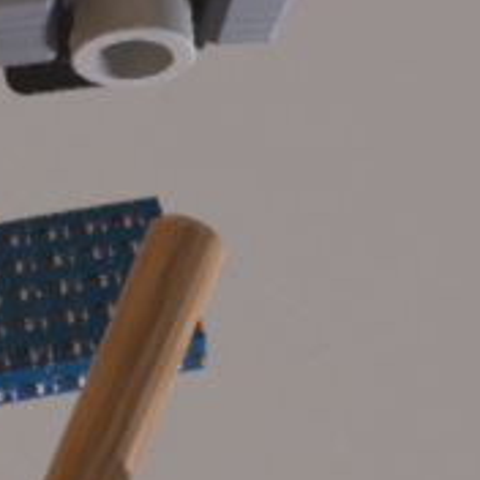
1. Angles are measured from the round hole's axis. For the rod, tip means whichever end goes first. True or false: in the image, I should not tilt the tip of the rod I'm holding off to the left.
False
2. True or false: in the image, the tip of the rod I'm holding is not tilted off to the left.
True
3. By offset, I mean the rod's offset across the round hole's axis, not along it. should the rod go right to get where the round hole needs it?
no
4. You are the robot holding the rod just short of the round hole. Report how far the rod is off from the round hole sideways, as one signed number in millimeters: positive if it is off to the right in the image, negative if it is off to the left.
+6.7 mm
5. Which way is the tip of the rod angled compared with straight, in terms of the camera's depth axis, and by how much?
Toward the camera, 3°
